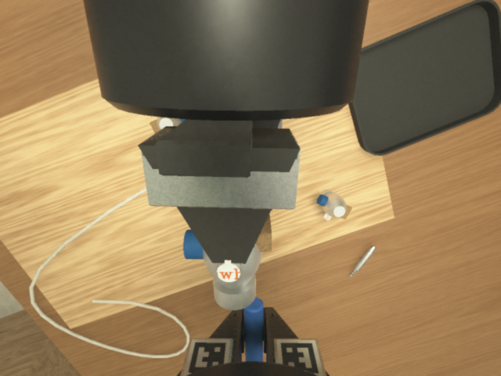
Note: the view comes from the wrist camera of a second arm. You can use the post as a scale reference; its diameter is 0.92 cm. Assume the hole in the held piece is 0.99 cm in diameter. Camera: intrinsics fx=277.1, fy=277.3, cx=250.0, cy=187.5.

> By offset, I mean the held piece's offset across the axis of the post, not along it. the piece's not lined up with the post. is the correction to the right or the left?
to the right
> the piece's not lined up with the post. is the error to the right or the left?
to the left
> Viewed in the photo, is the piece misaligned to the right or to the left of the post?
Left
